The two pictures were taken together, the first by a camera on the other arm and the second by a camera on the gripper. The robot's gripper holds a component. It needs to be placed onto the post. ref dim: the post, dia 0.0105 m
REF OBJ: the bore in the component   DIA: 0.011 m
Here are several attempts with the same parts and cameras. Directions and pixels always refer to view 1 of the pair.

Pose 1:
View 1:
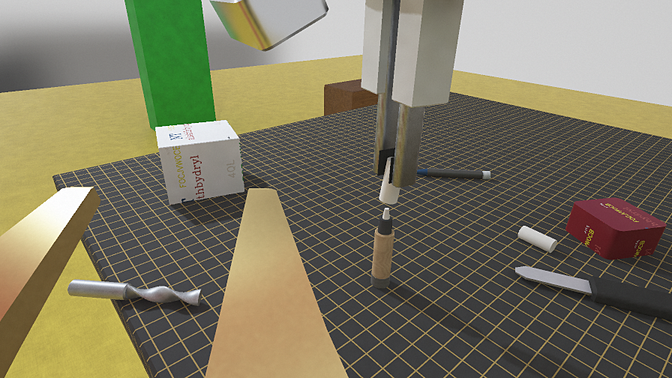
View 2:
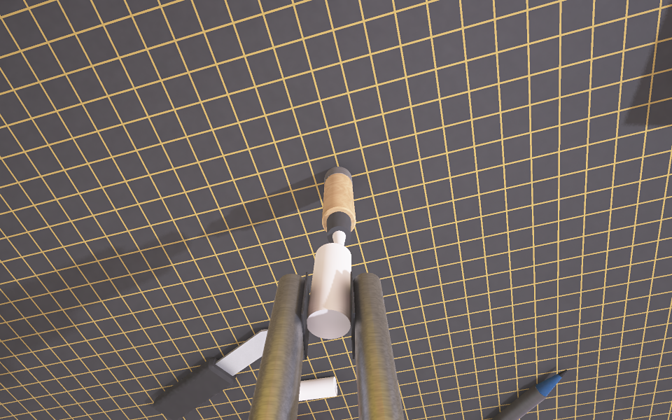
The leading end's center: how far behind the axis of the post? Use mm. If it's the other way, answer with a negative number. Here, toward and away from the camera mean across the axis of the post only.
-2.5

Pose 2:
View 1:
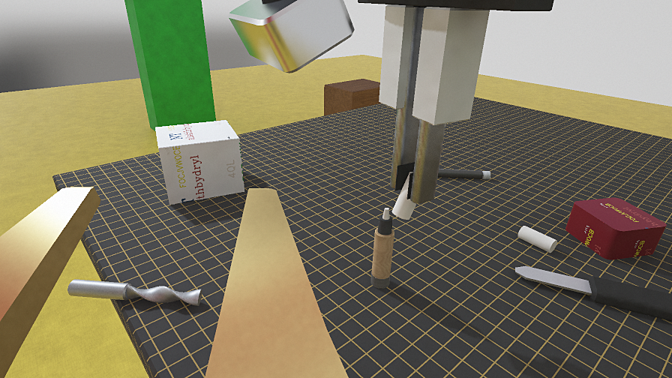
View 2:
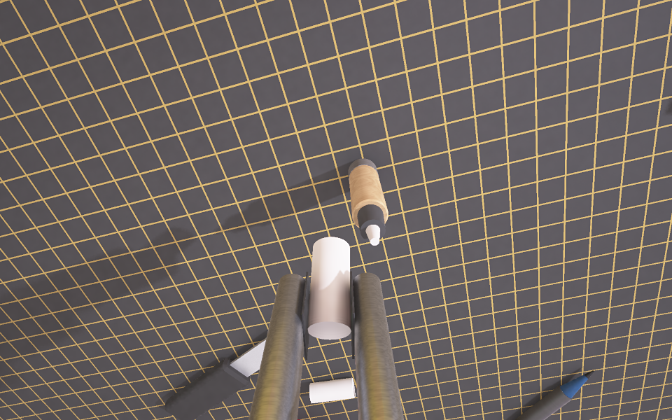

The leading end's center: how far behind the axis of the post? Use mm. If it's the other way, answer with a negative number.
-11.7
